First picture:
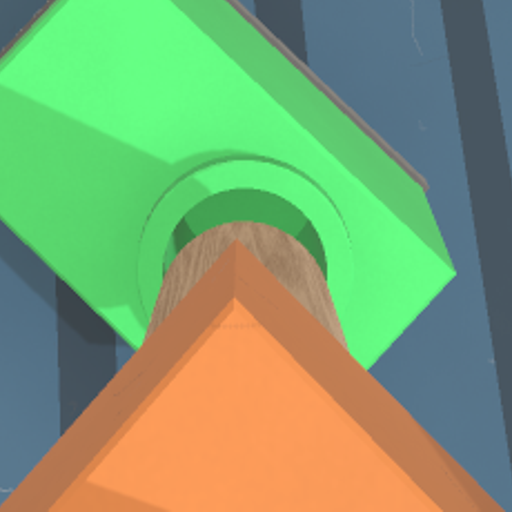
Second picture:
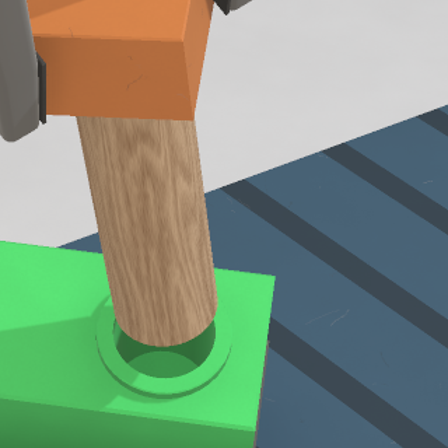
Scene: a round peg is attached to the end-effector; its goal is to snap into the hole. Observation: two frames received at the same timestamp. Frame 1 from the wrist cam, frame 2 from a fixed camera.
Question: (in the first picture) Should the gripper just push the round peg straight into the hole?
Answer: No. Tilt the round peg's tail end 12.2° to the far side, pivoting on its tip. Then guide it straight in.
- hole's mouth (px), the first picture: (244, 271)
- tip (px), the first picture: (244, 315)
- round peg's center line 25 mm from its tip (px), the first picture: (244, 354)
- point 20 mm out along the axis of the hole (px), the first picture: (244, 321)
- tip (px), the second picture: (165, 304)
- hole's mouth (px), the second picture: (164, 331)
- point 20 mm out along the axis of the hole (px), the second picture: (165, 300)
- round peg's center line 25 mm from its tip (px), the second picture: (156, 248)
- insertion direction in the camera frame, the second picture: [-0.02, 0.38, 0.93]
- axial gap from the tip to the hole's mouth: 17.6 mm
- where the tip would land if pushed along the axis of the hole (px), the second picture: (164, 331)
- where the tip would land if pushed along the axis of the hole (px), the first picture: (245, 272)
